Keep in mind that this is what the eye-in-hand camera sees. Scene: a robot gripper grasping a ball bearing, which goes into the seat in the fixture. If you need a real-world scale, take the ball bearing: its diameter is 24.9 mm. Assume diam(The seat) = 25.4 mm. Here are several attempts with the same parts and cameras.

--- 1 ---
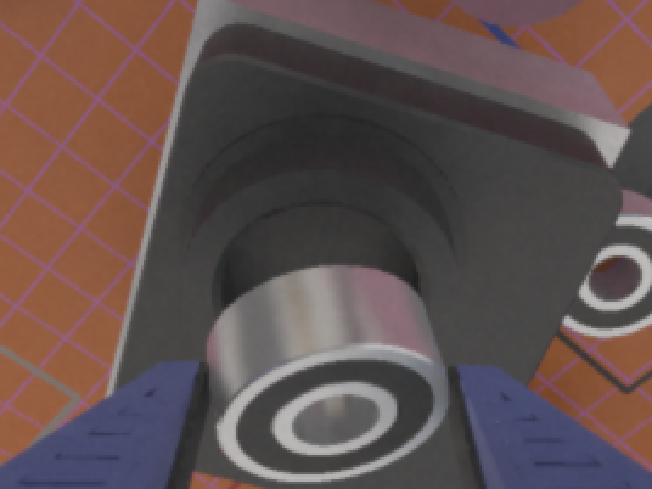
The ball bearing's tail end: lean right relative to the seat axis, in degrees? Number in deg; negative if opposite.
12
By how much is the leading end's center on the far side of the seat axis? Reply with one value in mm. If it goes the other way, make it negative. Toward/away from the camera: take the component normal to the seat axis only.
-3.3
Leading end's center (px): (318, 342)
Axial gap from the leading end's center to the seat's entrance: 14.6 mm

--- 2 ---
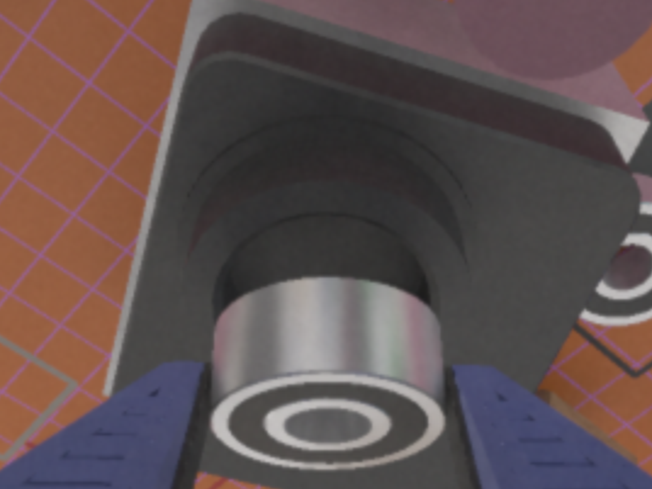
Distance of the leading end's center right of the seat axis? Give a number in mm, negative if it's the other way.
0.2
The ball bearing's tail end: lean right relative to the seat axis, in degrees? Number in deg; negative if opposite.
1
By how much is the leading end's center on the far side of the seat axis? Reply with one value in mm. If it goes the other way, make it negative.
-3.3
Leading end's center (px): (327, 338)
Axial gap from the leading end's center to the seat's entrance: 9.7 mm

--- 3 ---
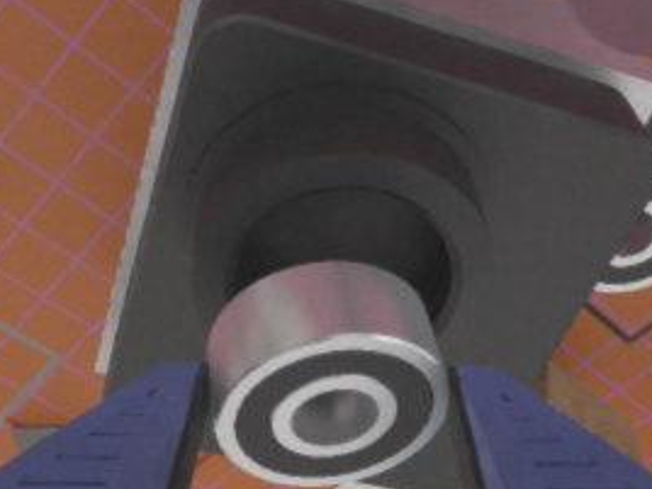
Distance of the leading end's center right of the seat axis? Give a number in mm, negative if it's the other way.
-3.3
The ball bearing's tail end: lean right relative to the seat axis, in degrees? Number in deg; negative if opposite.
7
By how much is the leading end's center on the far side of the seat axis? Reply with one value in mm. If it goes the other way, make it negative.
2.2
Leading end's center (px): (318, 344)
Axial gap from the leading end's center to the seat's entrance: 7.1 mm

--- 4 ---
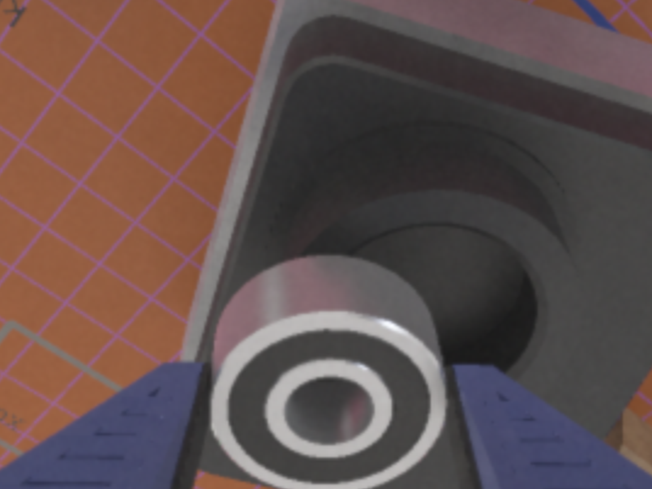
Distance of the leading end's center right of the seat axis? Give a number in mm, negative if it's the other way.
-11.9
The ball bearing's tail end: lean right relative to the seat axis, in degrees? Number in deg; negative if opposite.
3
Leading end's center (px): (325, 350)
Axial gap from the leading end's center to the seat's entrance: 4.6 mm

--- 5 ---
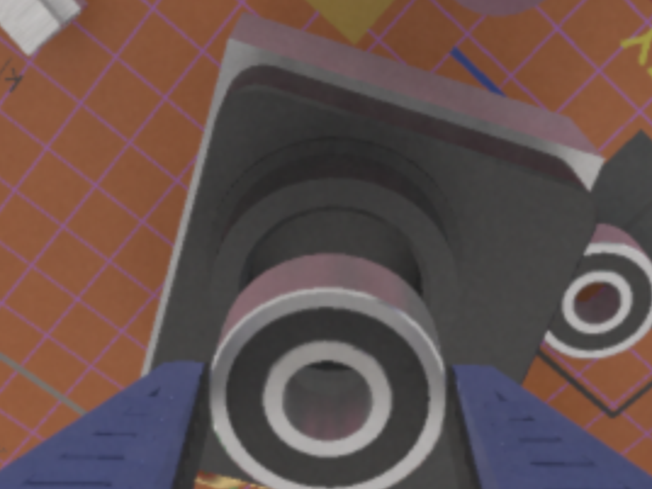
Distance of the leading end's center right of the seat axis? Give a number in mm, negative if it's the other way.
-0.6
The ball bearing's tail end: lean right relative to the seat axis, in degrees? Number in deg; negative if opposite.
-1
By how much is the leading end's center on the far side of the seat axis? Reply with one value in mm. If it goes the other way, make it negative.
-5.8
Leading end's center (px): (329, 357)
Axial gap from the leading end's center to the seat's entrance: 28.7 mm

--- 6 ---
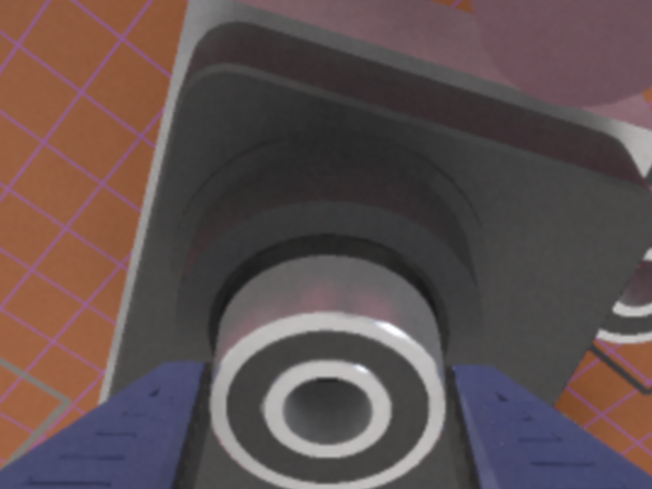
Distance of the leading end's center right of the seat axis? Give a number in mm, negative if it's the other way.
0.0
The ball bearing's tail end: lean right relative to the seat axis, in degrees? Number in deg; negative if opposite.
0
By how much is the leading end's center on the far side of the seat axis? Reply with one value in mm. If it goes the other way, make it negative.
0.0
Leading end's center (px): (328, 349)
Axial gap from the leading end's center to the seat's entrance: 2.2 mm

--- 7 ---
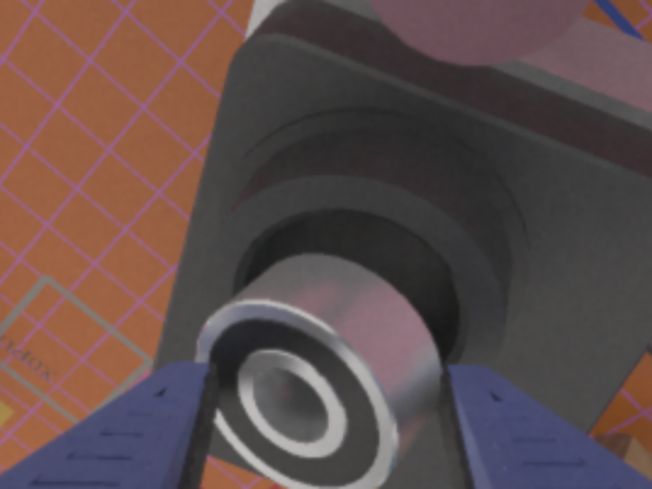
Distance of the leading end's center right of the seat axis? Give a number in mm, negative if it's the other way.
0.7
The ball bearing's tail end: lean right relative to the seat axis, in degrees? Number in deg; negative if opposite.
-17
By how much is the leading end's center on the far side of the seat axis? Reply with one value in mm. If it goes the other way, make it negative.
2.1
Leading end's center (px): (340, 354)
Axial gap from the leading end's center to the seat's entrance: 4.4 mm

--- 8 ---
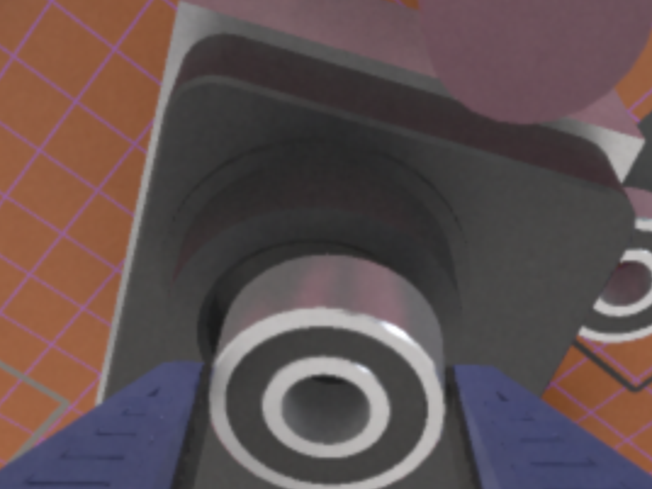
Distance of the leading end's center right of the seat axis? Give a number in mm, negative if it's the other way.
2.1
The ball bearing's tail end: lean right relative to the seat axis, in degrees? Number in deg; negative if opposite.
-3
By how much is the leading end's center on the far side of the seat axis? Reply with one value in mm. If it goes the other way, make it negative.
-2.1
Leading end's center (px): (331, 350)
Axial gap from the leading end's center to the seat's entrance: 4.9 mm
